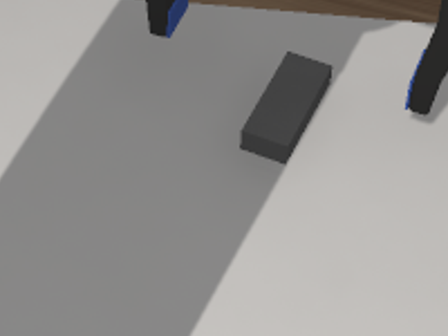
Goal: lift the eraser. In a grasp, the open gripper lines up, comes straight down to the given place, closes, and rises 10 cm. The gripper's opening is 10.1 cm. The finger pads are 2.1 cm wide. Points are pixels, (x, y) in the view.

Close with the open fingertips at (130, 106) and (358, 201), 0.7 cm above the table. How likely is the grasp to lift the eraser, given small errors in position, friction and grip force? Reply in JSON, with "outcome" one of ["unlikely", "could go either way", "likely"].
{"outcome": "could go either way"}
